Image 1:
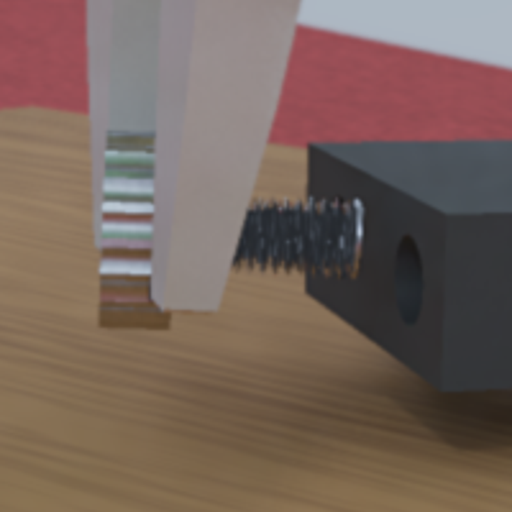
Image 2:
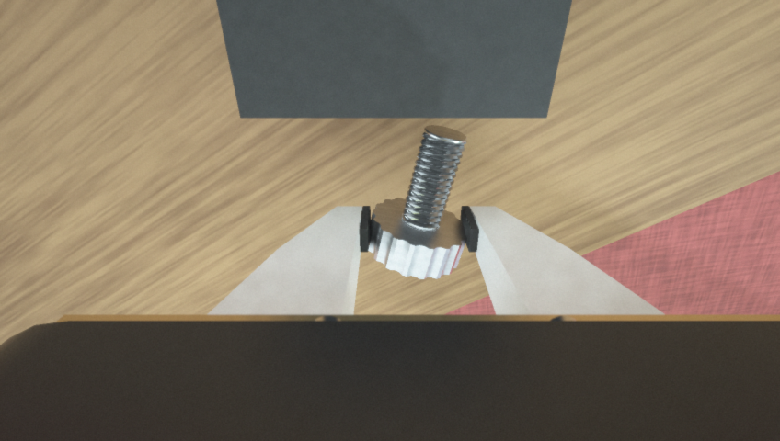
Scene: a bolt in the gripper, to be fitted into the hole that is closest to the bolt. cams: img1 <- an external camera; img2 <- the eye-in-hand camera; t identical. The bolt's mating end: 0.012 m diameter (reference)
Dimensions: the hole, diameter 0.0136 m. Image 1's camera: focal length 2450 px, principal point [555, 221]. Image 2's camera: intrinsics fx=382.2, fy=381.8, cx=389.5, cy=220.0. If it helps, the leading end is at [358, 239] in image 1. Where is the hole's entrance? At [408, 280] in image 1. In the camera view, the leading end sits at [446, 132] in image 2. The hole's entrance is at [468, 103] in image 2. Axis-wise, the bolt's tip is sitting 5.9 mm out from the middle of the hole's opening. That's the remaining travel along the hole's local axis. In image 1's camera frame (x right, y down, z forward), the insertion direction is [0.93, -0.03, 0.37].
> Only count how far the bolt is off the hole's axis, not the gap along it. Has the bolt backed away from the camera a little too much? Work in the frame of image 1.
Yes
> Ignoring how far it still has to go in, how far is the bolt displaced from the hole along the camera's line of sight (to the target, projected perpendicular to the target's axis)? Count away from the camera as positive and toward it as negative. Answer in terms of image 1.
+5 mm
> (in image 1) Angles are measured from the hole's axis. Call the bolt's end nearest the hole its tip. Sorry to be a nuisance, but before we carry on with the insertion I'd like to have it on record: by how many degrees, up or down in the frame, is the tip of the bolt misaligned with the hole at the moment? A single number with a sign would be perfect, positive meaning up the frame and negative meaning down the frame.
-4.0°
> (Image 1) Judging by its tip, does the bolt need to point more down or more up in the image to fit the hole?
up
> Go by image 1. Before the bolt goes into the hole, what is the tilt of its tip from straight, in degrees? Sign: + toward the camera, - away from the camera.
+11.3°
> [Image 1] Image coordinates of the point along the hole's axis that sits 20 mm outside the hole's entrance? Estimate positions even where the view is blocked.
[276, 285]
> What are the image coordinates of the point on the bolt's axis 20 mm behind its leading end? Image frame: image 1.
[222, 233]
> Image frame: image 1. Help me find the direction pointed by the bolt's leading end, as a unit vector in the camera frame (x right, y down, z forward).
[0.98, 0.04, 0.17]
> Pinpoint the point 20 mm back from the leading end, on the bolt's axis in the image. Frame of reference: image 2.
[426, 199]
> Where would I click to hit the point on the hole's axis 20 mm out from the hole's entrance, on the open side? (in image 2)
[461, 173]
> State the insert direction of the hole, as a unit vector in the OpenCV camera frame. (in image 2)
[0.00, -0.85, -0.52]
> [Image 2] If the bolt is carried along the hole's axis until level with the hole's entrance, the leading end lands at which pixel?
[447, 109]
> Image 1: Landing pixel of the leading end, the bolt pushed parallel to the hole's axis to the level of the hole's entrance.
[396, 238]
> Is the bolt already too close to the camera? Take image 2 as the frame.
Yes
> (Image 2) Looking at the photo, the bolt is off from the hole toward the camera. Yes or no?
Yes
